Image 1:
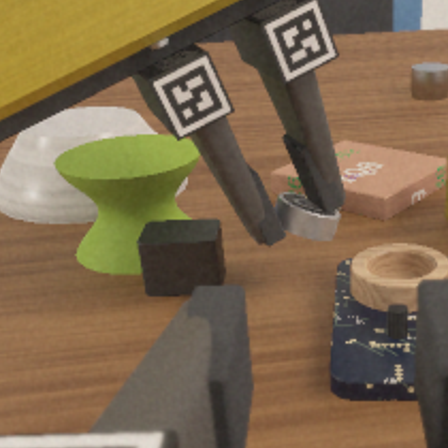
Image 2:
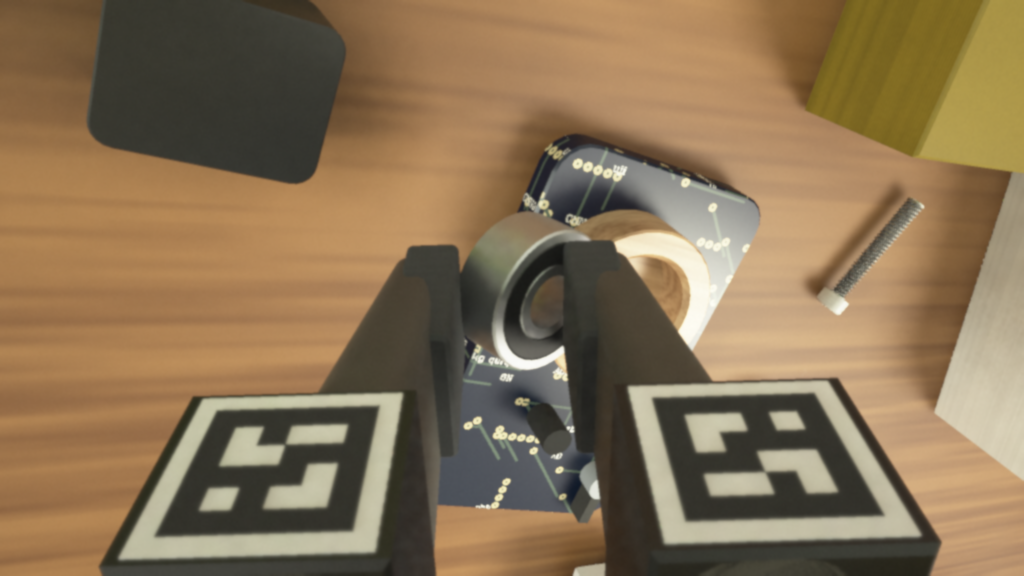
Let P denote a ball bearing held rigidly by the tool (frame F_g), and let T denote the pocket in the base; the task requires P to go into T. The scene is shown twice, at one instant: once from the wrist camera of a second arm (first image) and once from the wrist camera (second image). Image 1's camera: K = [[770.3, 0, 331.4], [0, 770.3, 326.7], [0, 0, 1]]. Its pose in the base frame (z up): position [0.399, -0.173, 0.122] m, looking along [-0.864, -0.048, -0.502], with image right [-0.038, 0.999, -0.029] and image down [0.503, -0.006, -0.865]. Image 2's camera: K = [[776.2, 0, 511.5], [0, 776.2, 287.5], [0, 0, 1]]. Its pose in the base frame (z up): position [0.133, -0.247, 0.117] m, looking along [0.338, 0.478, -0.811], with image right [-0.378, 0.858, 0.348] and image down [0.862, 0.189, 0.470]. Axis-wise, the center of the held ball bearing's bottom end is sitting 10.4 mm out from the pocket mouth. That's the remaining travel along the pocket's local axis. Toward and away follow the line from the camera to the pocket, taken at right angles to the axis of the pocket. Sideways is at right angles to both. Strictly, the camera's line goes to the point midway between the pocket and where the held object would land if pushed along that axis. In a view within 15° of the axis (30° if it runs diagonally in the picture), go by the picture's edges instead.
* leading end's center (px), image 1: (302, 228)
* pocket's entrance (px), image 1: (400, 263)
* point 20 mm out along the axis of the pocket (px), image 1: (401, 204)
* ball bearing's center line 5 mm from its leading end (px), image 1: (307, 213)
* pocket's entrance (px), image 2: (632, 313)
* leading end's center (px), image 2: (512, 280)
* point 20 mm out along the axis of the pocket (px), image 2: (693, 377)
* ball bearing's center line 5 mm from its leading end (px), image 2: (536, 293)
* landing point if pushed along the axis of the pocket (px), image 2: (488, 249)
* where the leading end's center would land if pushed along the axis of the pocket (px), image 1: (303, 257)

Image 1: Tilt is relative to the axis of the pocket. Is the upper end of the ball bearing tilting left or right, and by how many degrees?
Right, 20 degrees

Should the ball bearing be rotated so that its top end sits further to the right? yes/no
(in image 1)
no

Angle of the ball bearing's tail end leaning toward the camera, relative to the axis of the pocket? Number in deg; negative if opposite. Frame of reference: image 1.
-8

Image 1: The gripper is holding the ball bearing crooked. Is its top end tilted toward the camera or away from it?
away

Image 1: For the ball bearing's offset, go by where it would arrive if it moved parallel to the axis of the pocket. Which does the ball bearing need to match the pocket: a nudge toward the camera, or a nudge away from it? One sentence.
It needs a nudge toward the camera.

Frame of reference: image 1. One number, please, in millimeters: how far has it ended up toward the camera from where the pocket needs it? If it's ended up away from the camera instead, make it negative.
-6.0 mm

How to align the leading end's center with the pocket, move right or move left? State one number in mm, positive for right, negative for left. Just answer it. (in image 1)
31.2

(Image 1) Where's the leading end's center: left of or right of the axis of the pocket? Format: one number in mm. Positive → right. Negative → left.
-31.2

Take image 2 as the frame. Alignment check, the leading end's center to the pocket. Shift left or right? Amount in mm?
11.0 mm right
